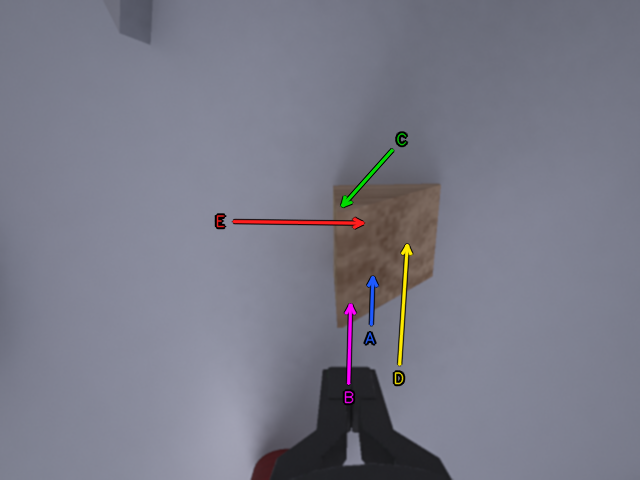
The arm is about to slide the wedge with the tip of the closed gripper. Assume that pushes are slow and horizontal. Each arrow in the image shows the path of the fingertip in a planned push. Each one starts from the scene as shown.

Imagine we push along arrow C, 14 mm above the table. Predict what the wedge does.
It slides, and turns counterclockwise by about 20° (seen from above).

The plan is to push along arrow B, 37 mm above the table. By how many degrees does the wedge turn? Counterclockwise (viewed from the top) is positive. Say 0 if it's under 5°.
-11
